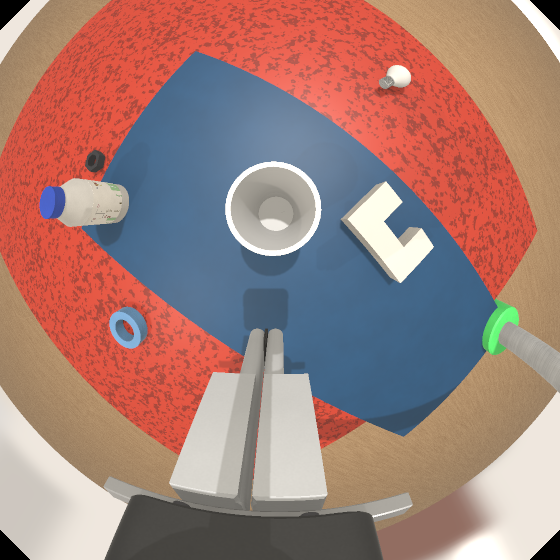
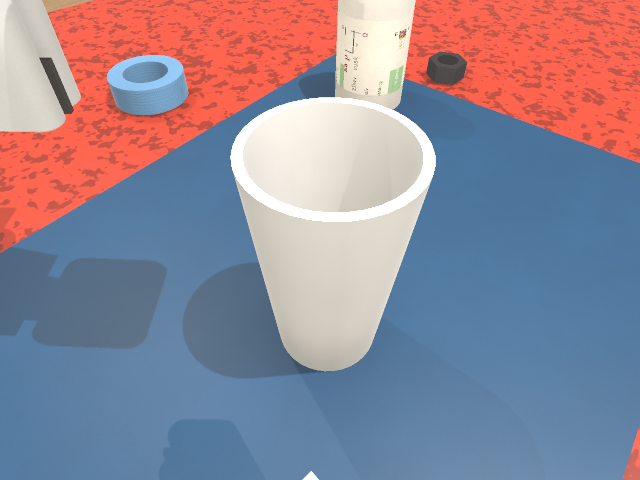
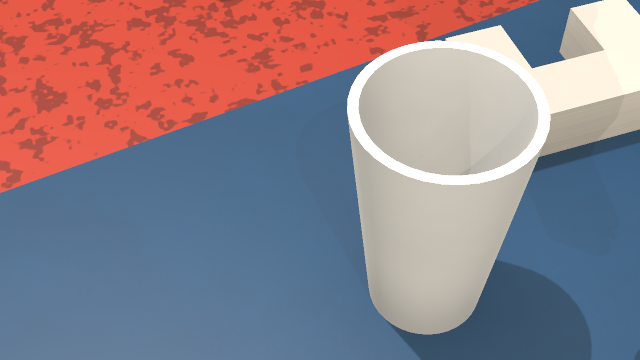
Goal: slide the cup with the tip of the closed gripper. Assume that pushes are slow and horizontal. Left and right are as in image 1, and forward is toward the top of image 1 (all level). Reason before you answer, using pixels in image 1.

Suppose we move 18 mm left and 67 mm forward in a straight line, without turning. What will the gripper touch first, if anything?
Path of the gripper's tip: (266, 343) to (235, 245)
Height above the table: 107 mm to 107 mm
Nothing is in the way.
Answer: Nothing
